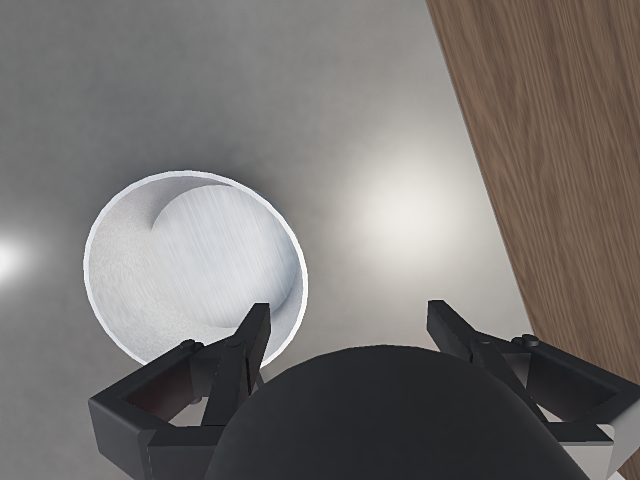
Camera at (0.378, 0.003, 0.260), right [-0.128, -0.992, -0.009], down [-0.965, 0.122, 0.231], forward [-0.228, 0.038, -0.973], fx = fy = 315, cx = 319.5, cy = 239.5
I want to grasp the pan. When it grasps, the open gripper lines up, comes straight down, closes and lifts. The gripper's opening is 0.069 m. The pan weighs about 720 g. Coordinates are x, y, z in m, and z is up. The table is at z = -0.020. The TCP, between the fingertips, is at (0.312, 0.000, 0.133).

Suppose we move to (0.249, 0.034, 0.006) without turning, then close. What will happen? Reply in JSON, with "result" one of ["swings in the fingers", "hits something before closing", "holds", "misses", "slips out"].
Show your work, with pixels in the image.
Open fingertips: (266, 319) and (344, 318)
Their height above the table: 0.026 m
Way in: clear.
The fingers overlap it by 0.039 m from their tips.
Width at the pads: 0.021 m
Once gripped, the pads press on it about 30° from head-on.
Weight: about 720 g
Center of mass: (217, 273), 0.072 m horizontally from the middle of where it's gripped
That's more twist than the pads can resist.
Answer: {"result": "swings in the fingers"}

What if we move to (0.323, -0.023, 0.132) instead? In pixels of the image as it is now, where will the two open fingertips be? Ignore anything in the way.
(317, 287) and (477, 284)

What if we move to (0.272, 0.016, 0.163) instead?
(230, 455) and (413, 454)

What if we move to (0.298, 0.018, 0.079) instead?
(257, 299) and (369, 298)

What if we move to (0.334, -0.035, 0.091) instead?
(337, 238) and (463, 235)
